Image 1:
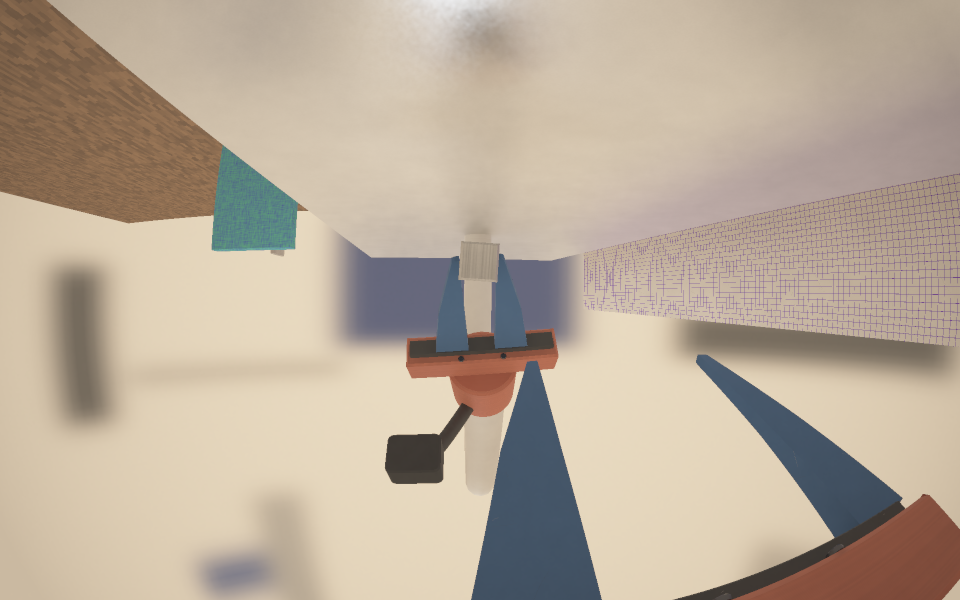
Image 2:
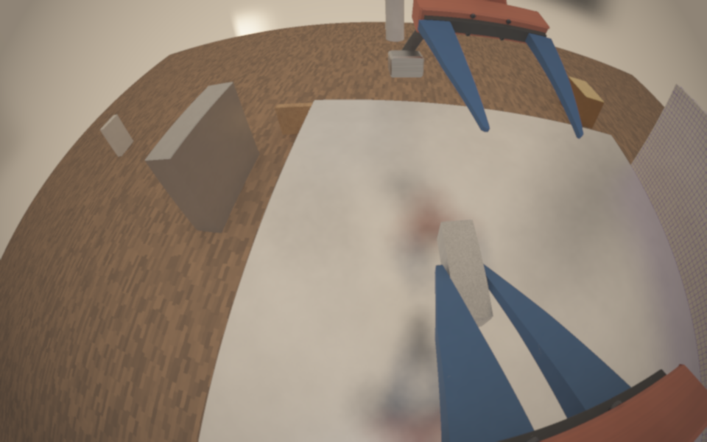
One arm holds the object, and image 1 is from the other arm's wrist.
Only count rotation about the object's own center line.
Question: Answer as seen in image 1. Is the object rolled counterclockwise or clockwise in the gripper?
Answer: Clockwise

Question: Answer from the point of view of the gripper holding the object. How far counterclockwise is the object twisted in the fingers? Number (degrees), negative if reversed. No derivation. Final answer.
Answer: +8

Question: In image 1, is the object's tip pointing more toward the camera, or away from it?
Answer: Toward

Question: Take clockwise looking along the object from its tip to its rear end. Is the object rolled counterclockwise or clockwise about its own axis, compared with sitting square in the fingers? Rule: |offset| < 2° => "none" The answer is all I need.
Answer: Clockwise
